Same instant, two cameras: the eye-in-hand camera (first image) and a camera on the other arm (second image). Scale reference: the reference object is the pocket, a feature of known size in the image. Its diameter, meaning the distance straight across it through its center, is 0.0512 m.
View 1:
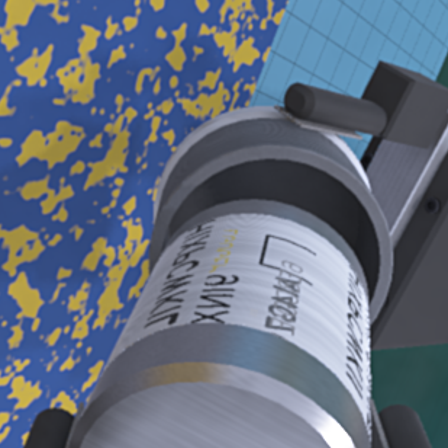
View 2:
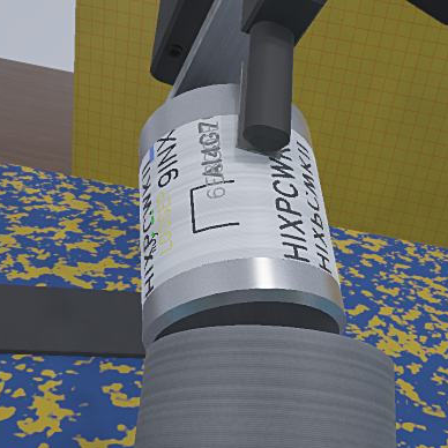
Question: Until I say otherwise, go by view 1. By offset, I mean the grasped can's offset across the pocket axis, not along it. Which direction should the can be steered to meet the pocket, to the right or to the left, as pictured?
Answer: It should be steered to the right.
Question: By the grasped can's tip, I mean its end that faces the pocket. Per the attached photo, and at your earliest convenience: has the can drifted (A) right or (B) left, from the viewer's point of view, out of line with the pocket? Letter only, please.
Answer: B
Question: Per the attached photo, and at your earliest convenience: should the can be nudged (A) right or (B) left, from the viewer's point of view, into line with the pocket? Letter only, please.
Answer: A
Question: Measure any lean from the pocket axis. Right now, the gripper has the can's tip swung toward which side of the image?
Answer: Right
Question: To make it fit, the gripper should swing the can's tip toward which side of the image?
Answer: Left
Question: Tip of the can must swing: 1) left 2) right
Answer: 1
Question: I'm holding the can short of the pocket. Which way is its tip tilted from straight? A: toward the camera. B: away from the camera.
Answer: A
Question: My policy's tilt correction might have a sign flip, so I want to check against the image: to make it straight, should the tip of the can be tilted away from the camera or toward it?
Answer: The tip should be tilted away from the camera.
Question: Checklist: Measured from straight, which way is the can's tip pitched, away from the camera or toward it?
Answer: The tip is pitched 5° toward the camera.
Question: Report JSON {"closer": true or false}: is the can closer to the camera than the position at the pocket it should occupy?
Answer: {"closer": false}
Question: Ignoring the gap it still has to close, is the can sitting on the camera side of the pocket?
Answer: No
